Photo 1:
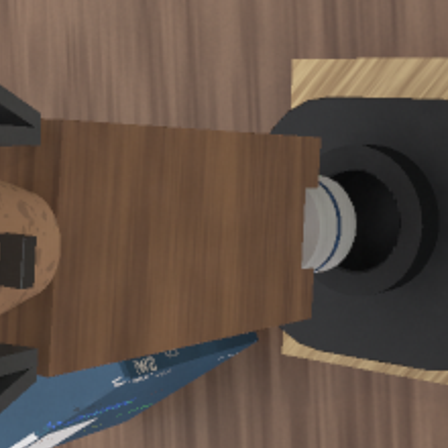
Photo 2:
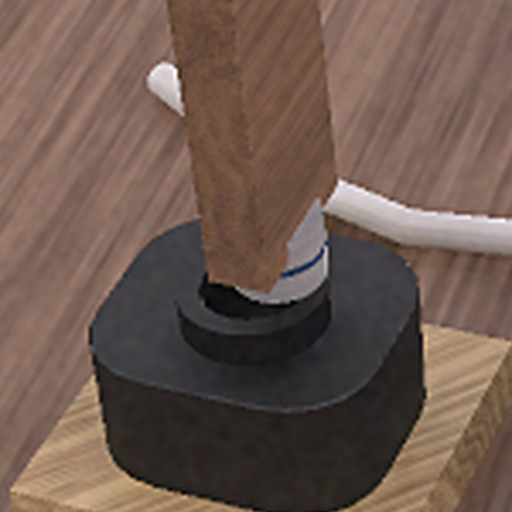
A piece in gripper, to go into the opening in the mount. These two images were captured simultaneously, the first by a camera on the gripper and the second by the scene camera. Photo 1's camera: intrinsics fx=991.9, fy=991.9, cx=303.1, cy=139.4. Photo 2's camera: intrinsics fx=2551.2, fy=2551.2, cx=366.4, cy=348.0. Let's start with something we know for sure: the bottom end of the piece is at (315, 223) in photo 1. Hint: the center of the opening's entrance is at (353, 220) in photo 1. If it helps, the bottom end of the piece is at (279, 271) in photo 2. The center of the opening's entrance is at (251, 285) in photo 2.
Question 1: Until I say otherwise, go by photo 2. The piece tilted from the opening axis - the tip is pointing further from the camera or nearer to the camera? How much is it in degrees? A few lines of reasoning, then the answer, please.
Tip at (279, 271)
30 mm back along its center line: (256, 90)
If it were straight, that would be at (259, 85)
The difference has a component of 4.1 px nearer to the camera
At about 4.51 px/mm, that's 4.1 / 4.51 = 0.9 mm
Its tail end leans asin(0.9 / 30) = 2° that way, so its tip points further from the camera
=> Further, 2°
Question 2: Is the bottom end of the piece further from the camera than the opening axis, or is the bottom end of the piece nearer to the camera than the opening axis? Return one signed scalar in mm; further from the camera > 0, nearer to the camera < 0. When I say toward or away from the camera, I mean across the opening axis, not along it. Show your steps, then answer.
Photo 2: tip at (279, 271), opening at (251, 285)
Photo 1: tip at (315, 223), opening at (353, 220)
Let g be the gap along the axis, d the offset away from photo 2's camera, and s the offset to the right in photo 2
s ≈ 3.9 mm
In photo 2 it looks 1.4 mm out along the axis: 0.78 g + 0.62 d = 1.4
In photo 1 it looks -0.4 mm across the axis (down is positive): 0.96 d + 0.28 s = -0.4
Solving: g = 3.0 mm, d = -1.6 mm
=> -1.6
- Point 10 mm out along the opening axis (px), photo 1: (315, 226)
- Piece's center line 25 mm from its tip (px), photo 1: (202, 231)
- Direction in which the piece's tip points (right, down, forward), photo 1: [0.53, 0.03, 0.85]
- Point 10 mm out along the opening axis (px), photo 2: (244, 226)
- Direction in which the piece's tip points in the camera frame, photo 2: [0.07, 0.74, 0.67]
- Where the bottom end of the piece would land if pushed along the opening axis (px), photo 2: (281, 289)
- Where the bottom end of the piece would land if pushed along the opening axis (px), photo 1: (326, 221)
